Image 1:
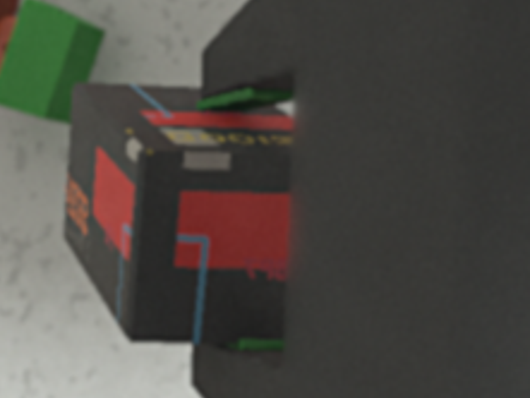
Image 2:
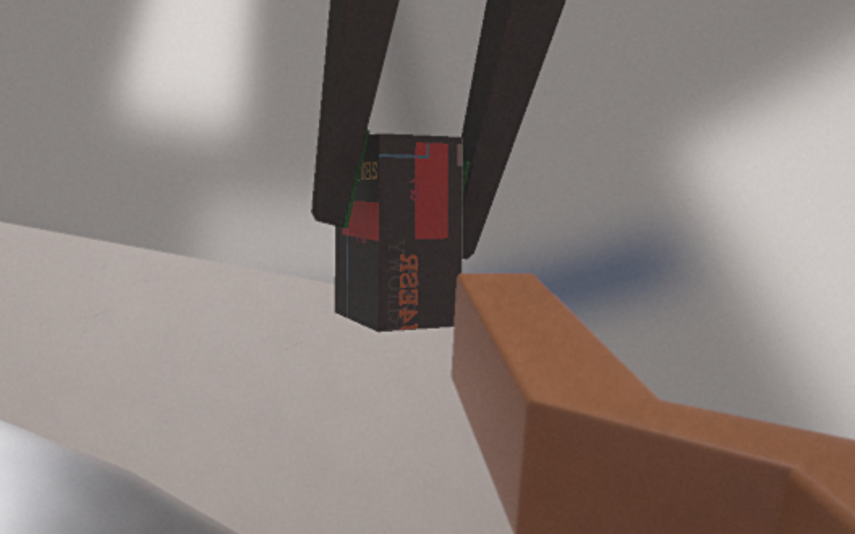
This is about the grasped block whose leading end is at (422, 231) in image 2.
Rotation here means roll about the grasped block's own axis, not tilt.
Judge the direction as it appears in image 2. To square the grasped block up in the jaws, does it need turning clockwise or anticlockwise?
Clockwise
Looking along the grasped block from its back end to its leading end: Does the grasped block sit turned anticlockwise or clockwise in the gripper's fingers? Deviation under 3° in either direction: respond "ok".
Clockwise
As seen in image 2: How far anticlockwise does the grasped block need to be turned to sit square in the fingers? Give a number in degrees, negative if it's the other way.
-14
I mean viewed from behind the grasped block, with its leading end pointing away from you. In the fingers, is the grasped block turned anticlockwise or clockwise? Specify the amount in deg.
Clockwise, 14°
